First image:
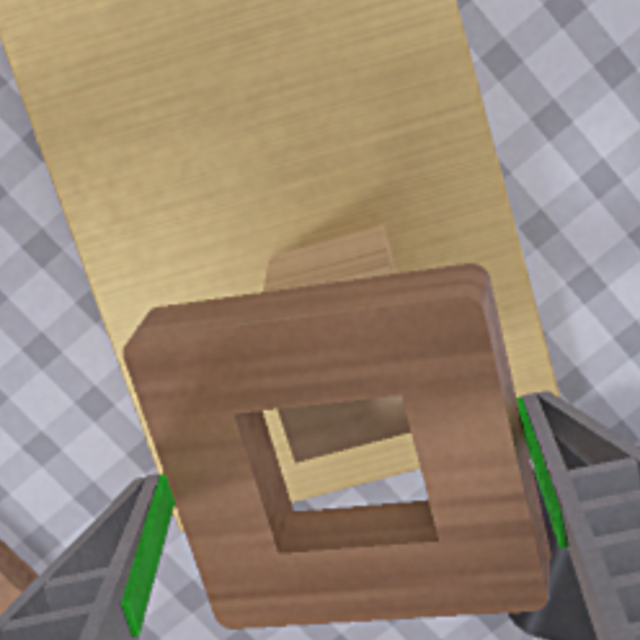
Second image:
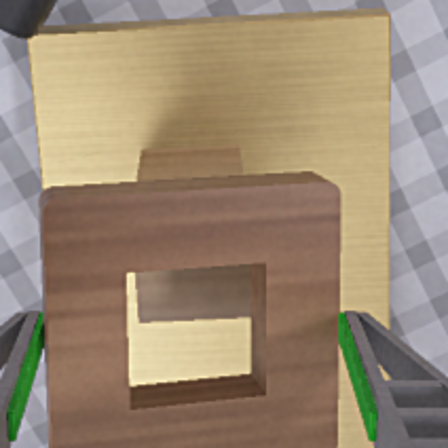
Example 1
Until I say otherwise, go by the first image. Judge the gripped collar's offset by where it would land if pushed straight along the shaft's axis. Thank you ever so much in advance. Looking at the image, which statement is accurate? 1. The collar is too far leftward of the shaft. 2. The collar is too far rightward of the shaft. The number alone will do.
2
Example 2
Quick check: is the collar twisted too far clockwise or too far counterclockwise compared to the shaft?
clockwise
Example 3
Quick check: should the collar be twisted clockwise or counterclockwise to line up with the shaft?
counterclockwise
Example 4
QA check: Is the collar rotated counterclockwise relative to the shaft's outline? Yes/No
No
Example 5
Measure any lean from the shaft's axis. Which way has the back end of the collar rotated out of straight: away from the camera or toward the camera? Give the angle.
Away from the camera, 9°
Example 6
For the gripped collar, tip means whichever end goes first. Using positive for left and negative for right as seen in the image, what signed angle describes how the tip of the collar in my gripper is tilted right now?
-11°
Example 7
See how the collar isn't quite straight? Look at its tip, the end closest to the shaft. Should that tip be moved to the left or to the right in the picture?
Left
